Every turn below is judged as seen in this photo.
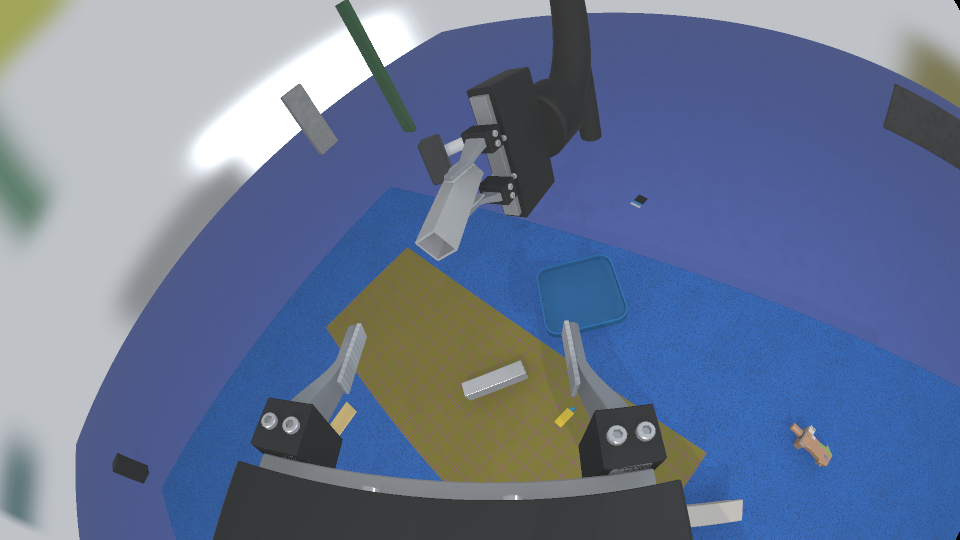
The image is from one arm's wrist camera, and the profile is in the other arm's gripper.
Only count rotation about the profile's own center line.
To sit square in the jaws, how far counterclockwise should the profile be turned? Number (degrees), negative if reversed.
-26.6
